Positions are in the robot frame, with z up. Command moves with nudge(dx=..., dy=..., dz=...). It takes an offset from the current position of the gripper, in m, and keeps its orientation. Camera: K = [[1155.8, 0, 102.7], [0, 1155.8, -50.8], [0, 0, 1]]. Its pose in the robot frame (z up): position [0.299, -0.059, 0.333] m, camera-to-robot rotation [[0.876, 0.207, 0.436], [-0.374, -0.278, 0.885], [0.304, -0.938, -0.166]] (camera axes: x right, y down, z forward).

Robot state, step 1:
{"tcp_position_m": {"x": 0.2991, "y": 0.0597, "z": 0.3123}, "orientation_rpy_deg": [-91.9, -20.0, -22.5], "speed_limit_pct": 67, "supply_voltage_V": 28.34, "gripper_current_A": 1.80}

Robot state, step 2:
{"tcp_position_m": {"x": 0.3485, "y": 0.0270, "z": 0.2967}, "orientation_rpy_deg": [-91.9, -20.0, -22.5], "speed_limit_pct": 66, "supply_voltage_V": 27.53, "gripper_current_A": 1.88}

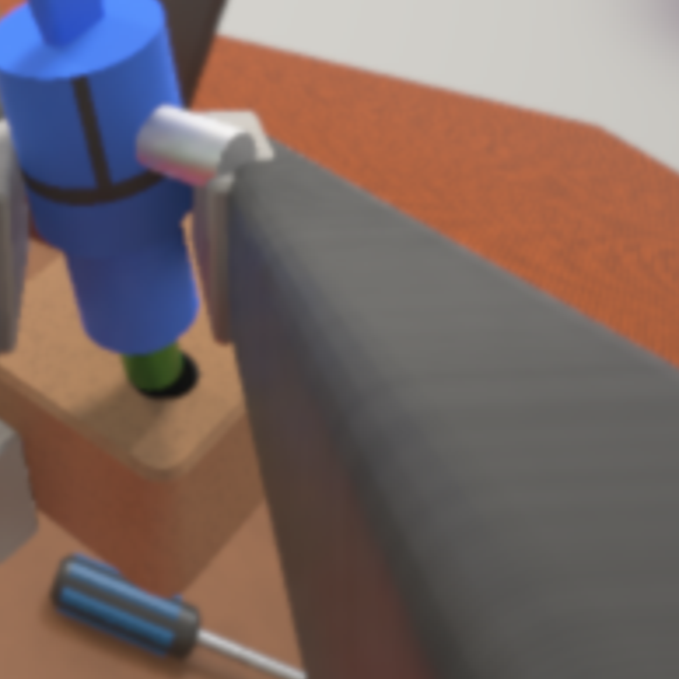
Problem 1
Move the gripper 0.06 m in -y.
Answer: nudge(dx=0.0000, dy=-0.0600, dz=0.0000)
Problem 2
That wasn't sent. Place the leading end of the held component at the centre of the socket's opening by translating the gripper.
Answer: nudge(dx=0.0019, dy=0.0006, dz=-0.0010)
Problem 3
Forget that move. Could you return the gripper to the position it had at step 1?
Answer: nudge(dx=-0.0494, dy=0.0327, dz=0.0156)
